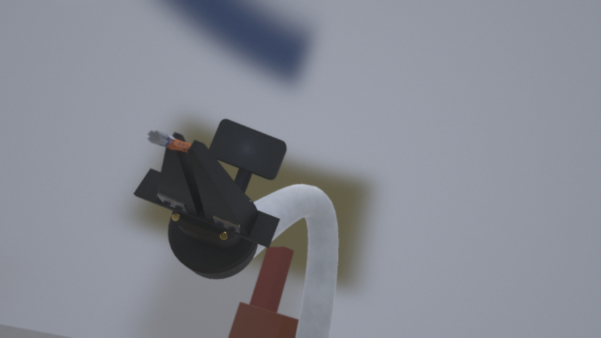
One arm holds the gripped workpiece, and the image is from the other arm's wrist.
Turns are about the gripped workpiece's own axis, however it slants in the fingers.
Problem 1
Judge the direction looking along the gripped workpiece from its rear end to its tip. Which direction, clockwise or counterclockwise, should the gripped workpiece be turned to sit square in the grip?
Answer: Clockwise
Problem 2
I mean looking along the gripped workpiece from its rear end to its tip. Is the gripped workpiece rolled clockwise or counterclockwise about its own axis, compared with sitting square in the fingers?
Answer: Counterclockwise
